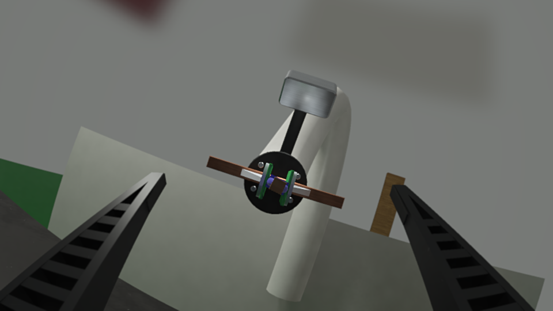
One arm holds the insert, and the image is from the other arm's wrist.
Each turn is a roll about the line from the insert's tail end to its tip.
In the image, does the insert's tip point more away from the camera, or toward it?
Toward
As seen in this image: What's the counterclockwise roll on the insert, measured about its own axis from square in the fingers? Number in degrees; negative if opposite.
-9.6
